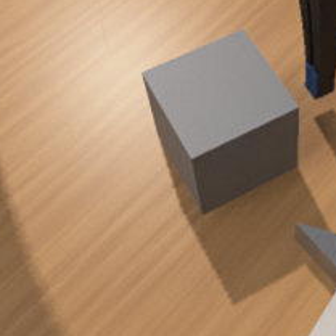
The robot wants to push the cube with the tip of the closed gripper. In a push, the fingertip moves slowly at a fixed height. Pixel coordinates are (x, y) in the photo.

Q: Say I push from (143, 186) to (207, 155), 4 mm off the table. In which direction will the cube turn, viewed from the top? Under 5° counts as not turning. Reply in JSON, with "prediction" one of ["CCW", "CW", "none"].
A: {"prediction": "none"}

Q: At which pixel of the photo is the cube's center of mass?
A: (223, 121)
